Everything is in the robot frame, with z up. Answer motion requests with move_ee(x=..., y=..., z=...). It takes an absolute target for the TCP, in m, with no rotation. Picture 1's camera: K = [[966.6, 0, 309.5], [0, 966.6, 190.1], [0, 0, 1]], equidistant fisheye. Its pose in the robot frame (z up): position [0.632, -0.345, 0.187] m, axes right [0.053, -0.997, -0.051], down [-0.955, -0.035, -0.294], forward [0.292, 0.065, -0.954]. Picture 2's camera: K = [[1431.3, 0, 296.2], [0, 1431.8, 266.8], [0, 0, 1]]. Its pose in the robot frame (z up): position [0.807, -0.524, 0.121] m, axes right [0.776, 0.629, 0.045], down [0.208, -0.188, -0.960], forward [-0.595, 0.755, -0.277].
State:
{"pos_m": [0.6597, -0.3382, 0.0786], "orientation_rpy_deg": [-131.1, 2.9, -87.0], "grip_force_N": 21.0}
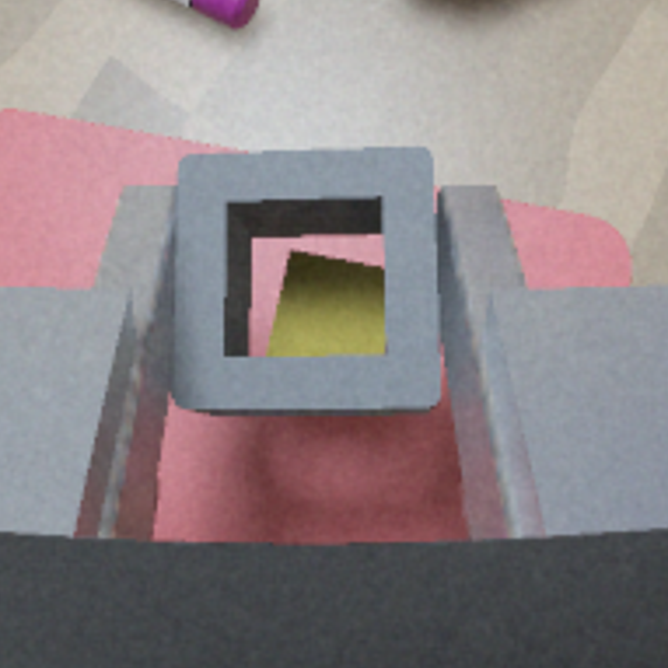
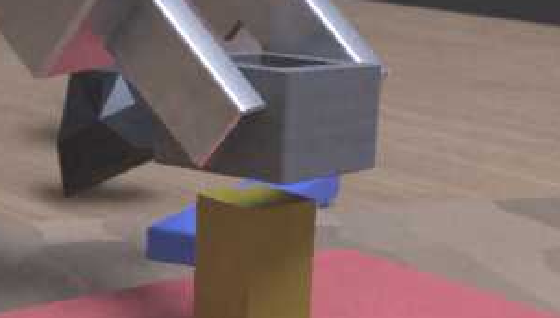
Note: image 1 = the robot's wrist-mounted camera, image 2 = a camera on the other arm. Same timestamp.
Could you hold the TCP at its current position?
move_ee(x=0.6597, y=-0.3382, z=0.0786)
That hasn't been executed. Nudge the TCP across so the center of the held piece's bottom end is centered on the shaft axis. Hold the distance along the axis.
move_ee(x=0.6593, y=-0.3399, z=0.0786)
